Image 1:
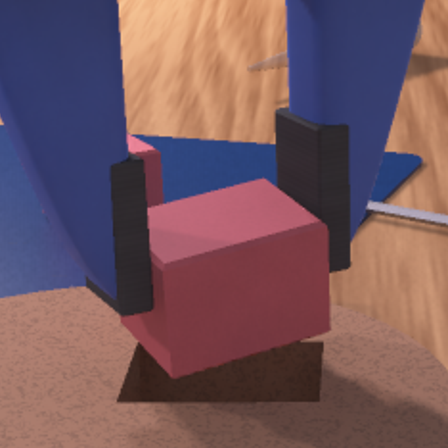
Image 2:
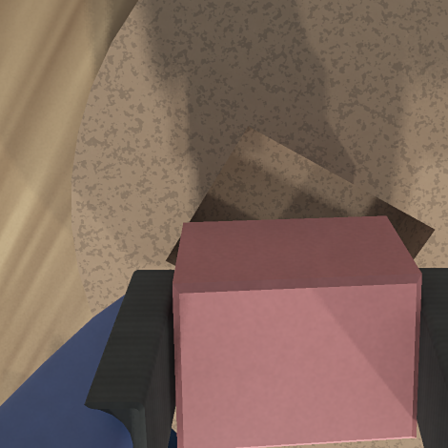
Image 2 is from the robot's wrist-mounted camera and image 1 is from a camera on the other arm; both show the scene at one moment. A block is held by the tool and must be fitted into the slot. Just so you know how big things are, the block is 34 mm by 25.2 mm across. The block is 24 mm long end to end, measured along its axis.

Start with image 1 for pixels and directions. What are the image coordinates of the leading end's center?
(224, 330)

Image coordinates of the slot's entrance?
(223, 370)

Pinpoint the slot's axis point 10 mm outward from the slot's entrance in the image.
(221, 323)

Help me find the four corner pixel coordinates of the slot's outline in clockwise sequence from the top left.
(137, 342), (323, 340), (319, 402), (115, 403)

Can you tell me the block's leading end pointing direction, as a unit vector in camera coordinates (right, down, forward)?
[0.06, 0.85, 0.53]

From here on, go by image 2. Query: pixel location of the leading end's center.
(285, 287)

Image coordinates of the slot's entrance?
(300, 245)

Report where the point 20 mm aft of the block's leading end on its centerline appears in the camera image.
(296, 350)

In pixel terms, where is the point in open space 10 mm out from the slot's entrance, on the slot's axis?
(301, 275)

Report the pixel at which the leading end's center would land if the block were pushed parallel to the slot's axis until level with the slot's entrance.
(285, 267)

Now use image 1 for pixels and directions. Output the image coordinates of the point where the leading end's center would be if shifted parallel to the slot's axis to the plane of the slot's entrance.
(226, 360)

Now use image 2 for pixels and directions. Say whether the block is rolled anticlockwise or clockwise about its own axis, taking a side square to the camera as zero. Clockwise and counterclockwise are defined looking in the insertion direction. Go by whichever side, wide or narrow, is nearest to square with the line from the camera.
clockwise

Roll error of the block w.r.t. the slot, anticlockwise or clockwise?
anticlockwise

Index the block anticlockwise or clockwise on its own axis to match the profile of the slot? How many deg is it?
clockwise, 30.5°

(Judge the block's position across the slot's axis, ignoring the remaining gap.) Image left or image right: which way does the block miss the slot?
Image left

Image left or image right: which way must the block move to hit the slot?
Image right

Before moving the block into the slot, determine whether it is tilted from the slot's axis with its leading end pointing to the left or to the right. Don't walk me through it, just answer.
left

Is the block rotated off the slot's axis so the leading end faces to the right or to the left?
left

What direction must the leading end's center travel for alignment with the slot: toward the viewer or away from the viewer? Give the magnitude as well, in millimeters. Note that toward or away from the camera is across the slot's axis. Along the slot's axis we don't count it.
toward, 4 mm

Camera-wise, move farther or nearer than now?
Nearer

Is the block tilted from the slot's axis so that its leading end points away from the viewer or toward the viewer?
away

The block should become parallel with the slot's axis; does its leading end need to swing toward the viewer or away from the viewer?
toward

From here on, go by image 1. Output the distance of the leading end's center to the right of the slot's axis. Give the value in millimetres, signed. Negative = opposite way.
1
